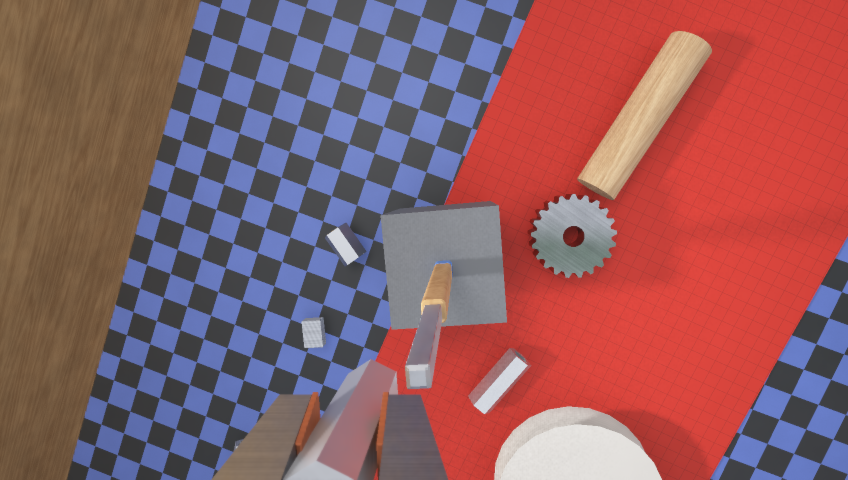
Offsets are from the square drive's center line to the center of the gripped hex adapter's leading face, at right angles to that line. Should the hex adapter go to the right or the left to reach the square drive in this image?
The right
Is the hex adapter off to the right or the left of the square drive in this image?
The left
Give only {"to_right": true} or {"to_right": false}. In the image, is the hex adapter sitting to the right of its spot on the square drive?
{"to_right": false}
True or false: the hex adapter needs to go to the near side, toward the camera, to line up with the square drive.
True
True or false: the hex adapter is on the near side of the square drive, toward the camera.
False
